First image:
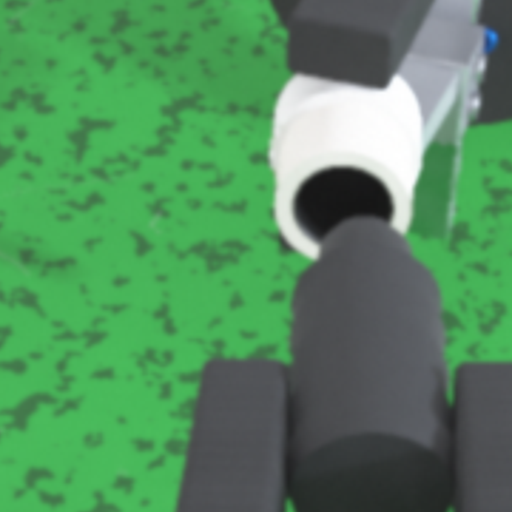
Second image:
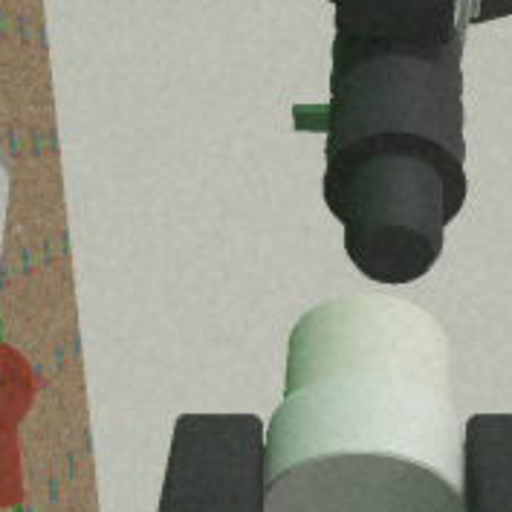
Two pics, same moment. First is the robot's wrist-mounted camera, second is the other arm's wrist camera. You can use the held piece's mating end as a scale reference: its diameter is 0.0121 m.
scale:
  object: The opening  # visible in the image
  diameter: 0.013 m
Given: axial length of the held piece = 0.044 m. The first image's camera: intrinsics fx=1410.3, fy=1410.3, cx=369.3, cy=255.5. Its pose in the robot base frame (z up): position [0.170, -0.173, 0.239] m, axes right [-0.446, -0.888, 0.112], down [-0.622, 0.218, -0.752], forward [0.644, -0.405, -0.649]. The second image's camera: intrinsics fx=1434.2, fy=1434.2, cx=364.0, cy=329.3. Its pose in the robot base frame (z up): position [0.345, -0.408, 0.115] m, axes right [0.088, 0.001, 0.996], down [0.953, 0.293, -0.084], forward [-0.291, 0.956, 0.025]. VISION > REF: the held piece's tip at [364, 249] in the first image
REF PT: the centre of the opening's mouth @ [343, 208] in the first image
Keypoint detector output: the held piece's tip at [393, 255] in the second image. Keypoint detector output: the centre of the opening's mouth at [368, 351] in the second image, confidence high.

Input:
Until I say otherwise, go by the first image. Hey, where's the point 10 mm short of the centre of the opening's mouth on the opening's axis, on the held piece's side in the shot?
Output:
[341, 250]

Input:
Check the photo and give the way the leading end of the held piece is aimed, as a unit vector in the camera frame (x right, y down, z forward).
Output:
[-0.02, -0.57, 0.82]

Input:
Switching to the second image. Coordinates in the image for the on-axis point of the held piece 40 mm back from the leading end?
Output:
[396, 56]

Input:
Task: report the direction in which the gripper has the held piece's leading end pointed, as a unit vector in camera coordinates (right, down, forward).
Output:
[-0.03, 0.73, -0.68]

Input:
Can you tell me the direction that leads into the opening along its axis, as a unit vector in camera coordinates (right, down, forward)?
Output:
[-0.02, 0.71, -0.70]

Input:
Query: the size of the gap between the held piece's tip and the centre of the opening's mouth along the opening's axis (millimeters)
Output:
13.3 mm

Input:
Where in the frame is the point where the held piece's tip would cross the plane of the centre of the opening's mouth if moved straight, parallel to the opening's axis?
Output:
[392, 334]

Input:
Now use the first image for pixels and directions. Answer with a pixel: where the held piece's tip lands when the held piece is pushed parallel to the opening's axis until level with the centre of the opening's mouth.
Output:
[366, 193]

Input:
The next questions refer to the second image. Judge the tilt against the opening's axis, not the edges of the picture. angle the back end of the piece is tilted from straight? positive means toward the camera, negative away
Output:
+1.6°

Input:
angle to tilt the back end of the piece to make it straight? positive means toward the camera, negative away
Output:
-1.6°

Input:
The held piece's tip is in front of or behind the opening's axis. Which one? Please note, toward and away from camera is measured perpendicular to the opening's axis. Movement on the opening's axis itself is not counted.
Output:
In front

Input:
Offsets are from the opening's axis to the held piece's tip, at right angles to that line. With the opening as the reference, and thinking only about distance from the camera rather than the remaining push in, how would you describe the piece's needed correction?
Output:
Further from the camera

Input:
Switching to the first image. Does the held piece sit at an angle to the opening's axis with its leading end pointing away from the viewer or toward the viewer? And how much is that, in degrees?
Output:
Away, 0.1 degrees
